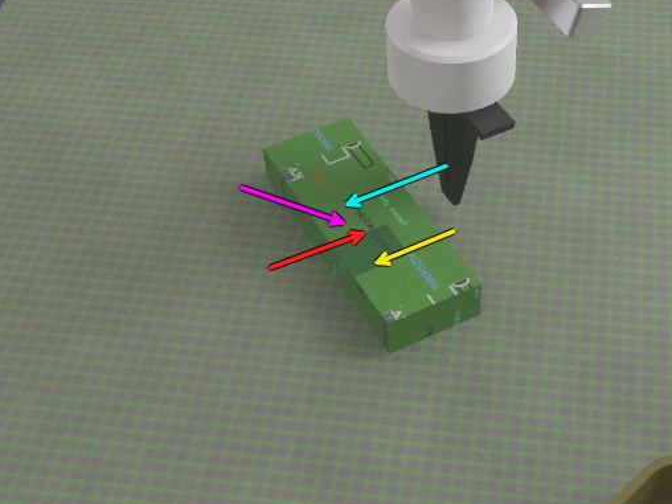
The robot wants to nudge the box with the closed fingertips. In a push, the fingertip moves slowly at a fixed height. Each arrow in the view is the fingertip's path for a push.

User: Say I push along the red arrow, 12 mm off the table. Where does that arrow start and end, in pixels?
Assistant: From (270, 267) to (362, 233)

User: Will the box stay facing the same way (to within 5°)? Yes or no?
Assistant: Yes
